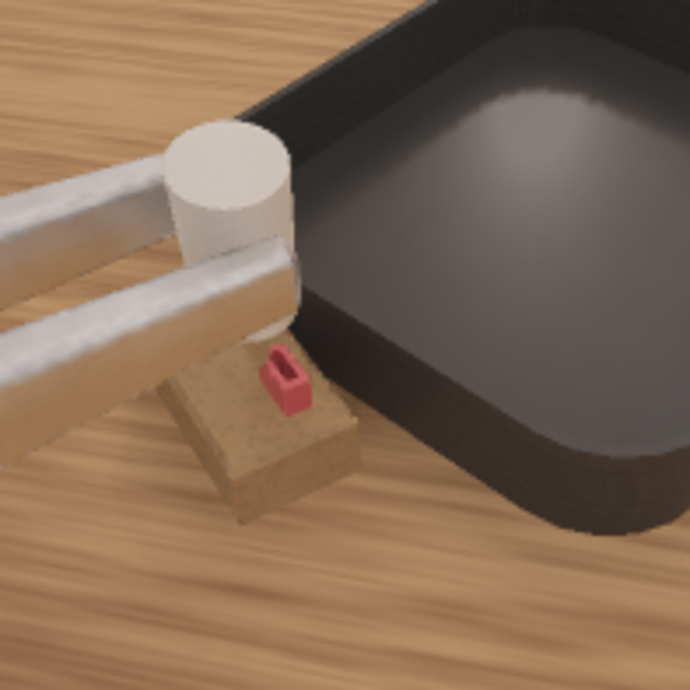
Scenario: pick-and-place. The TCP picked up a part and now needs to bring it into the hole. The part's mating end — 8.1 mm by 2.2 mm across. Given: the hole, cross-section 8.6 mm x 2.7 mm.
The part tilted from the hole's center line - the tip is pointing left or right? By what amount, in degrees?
Left, 0.3°
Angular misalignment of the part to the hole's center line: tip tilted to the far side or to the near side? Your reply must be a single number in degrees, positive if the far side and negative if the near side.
4.6
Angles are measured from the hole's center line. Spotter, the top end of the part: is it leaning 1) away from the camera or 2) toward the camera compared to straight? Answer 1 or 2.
2
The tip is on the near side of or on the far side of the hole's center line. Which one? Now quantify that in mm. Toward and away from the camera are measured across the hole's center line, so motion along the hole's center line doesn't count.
Near side, 24 mm
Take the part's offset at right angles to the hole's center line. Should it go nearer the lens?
No
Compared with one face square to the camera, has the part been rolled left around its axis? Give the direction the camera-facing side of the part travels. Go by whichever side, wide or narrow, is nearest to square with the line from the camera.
No
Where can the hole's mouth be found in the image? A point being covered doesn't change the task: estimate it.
(282, 365)
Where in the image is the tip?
(255, 359)
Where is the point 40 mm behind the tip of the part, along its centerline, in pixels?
(225, 163)
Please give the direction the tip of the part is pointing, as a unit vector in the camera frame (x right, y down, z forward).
[0.01, 0.57, 0.82]
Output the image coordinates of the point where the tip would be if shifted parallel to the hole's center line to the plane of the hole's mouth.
(271, 464)
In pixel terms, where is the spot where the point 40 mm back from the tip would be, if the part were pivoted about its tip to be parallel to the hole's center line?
(222, 148)
